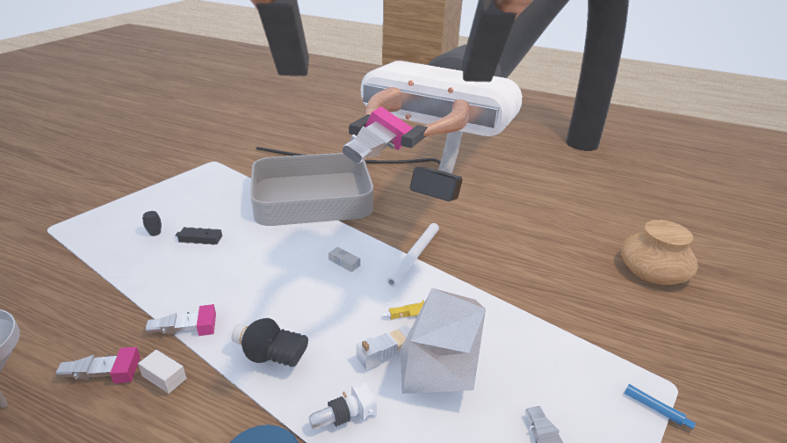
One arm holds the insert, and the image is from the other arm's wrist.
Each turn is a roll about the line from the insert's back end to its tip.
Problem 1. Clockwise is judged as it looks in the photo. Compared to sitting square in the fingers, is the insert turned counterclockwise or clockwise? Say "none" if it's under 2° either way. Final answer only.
Clockwise
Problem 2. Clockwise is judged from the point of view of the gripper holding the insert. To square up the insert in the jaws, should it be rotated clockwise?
Yes
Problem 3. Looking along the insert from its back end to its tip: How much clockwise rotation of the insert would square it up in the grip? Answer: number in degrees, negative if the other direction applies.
23
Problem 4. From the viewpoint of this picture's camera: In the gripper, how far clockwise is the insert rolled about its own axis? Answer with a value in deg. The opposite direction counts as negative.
23
